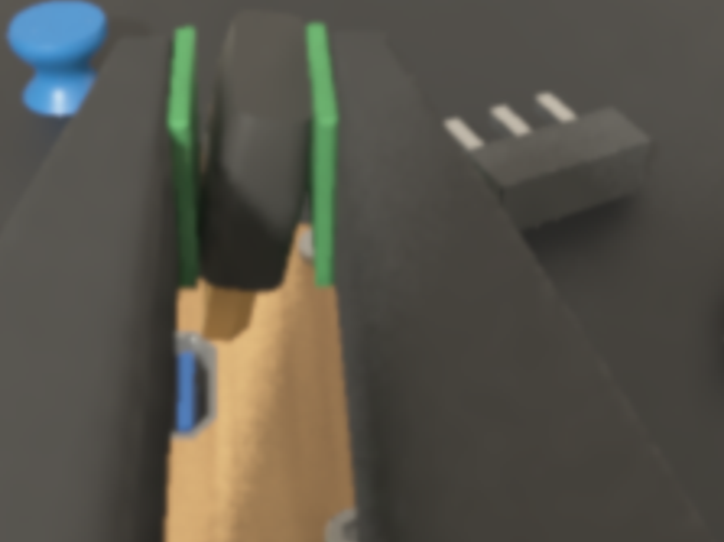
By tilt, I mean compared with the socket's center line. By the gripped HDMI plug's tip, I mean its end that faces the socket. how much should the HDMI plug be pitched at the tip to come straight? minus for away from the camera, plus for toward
+6°
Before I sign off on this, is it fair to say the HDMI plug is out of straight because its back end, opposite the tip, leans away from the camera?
No
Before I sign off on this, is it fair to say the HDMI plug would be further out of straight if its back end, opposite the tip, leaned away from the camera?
No
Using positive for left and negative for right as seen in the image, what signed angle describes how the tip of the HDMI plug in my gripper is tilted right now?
11°
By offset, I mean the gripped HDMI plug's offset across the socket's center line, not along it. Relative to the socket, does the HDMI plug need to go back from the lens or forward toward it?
Back from the lens, 4.5 mm.
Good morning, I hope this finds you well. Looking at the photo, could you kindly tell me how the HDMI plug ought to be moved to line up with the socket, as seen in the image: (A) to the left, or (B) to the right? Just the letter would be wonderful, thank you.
A
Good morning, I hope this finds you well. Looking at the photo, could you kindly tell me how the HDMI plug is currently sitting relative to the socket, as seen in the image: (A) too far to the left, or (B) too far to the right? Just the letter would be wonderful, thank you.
B
